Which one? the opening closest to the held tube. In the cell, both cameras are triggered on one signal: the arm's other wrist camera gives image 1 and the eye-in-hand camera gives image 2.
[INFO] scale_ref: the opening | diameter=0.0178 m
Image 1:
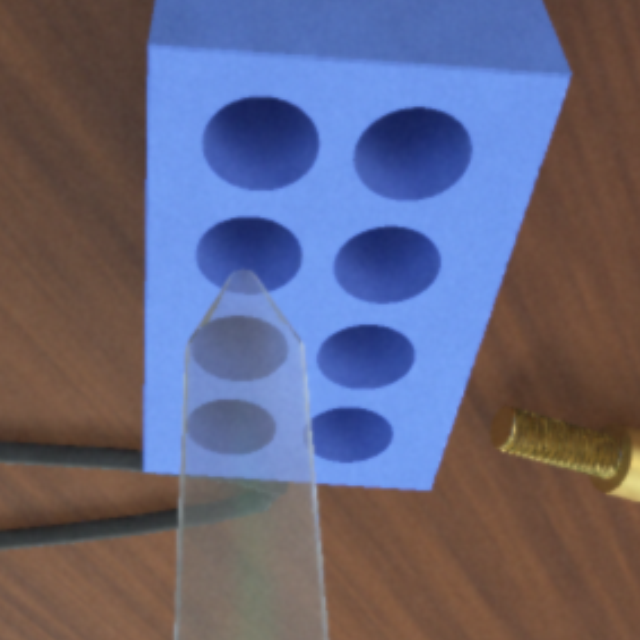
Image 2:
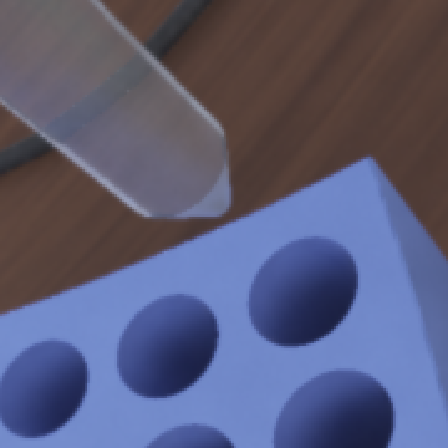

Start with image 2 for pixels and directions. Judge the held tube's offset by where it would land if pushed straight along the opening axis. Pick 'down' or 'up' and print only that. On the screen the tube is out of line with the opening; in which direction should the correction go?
down
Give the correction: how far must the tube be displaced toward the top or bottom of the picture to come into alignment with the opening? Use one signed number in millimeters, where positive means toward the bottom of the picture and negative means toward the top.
+0.9 mm
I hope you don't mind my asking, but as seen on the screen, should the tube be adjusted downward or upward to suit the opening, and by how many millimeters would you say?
Downward, 0.9 mm
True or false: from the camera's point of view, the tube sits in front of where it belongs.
False
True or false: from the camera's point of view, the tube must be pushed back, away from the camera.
False
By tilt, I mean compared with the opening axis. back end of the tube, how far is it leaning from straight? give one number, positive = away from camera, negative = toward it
-2°
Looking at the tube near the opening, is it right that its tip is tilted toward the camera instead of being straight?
No
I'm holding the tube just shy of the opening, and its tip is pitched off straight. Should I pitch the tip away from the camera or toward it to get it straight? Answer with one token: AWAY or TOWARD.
TOWARD
